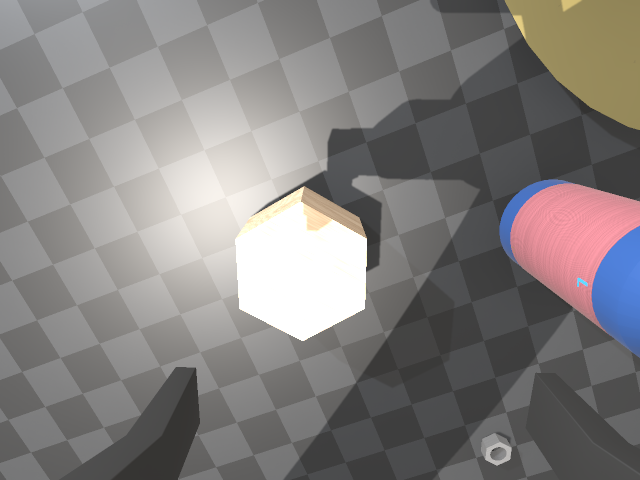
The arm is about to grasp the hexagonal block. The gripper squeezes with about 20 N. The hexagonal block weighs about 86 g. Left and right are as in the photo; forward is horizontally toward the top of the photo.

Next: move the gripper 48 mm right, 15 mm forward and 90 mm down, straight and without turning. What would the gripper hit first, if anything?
The bottle

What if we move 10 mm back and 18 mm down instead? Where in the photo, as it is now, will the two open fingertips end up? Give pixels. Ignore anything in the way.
[217, 389] and [496, 393]

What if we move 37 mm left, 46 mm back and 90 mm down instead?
[179, 360] and [350, 362]
